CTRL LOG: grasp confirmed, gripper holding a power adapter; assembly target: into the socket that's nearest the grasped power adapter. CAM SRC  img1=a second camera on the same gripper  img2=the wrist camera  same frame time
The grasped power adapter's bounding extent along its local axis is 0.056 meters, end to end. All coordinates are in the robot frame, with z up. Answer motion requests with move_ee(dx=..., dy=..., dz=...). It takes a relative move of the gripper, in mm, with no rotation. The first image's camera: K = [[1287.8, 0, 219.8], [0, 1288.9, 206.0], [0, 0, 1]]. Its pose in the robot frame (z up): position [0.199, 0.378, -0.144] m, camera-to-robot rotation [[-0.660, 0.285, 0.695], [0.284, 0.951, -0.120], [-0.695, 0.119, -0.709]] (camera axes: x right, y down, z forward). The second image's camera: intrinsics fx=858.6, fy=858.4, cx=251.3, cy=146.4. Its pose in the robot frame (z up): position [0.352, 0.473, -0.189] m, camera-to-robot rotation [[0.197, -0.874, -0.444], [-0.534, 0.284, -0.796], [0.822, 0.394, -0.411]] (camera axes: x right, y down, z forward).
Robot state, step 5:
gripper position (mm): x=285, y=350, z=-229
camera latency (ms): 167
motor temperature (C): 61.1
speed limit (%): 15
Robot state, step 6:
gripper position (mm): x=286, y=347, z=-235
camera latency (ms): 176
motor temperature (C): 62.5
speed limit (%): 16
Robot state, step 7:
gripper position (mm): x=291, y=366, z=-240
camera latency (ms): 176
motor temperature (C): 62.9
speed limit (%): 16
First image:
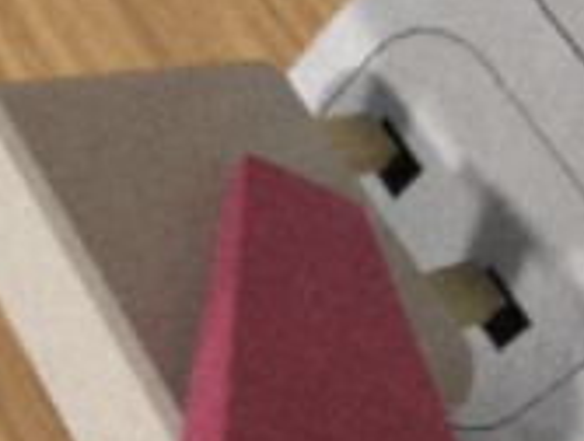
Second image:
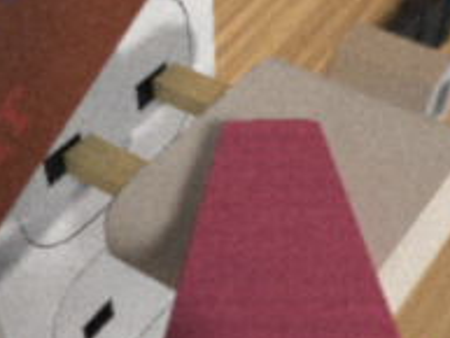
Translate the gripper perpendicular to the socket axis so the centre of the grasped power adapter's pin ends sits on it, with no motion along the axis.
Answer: move_ee(dx=-1, dy=2, dz=0)

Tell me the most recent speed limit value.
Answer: 16%

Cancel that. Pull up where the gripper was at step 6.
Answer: x=286, y=347, z=-235
